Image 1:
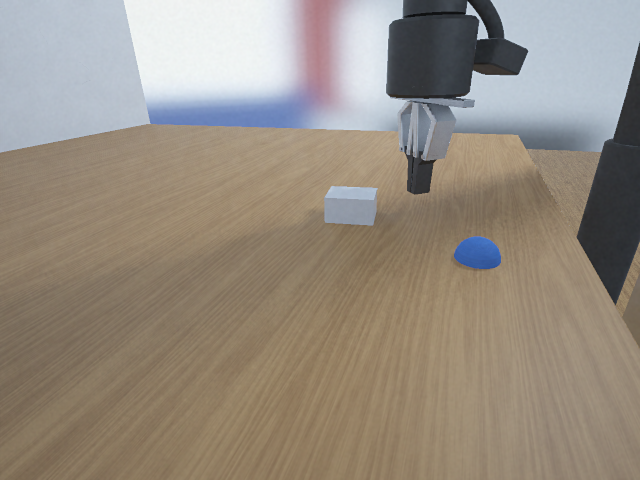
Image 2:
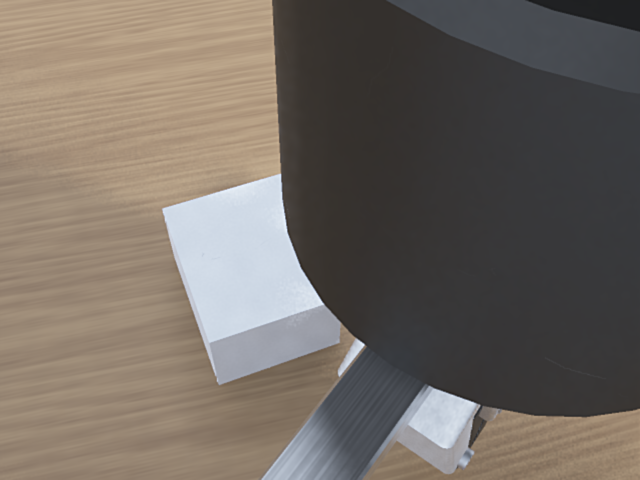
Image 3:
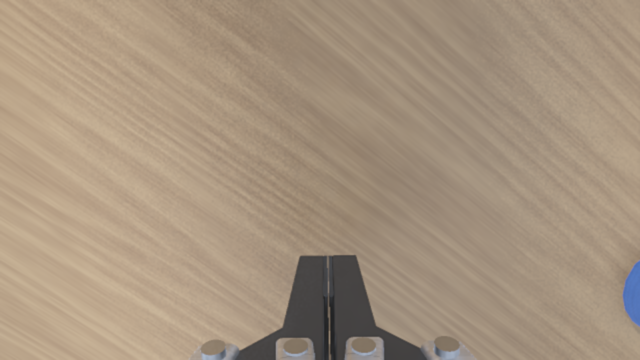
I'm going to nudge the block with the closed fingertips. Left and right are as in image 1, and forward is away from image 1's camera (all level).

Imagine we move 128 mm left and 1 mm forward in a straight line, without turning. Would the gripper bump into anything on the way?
Yes.
